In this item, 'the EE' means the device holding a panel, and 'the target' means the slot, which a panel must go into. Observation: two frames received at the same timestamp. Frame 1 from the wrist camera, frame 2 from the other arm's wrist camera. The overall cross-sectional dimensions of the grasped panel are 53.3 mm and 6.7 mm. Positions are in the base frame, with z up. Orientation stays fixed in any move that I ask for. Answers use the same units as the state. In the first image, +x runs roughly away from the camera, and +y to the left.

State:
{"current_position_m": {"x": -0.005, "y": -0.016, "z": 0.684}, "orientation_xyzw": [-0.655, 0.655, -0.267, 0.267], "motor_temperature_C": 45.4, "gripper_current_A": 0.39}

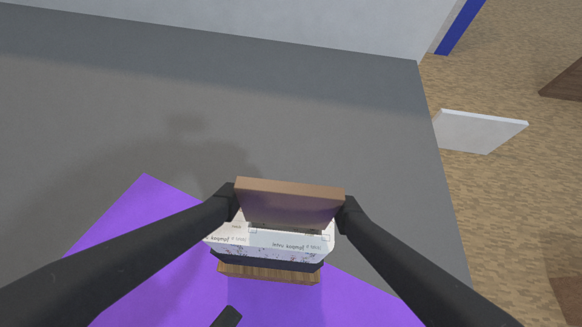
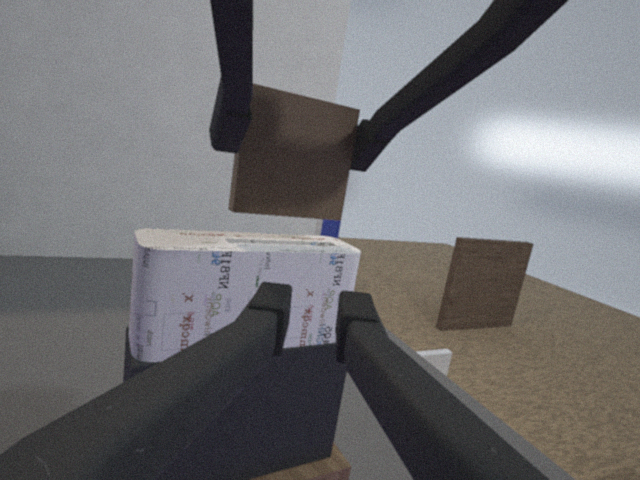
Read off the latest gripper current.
0.39 A

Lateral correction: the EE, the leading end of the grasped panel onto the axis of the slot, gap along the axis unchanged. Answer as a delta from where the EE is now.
{"x": 0.000, "y": 0.000, "z": 0.000}
